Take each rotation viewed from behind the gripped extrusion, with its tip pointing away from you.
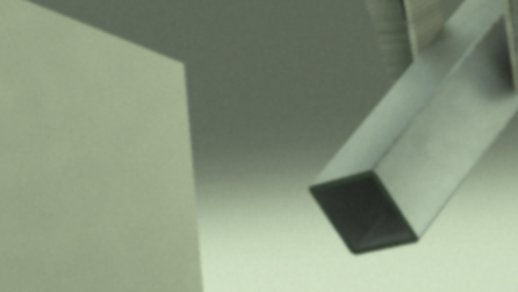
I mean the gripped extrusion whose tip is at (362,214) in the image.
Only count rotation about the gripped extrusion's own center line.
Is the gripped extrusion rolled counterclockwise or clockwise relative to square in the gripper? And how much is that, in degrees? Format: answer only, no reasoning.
clockwise, 15°
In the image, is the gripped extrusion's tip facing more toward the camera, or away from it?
toward
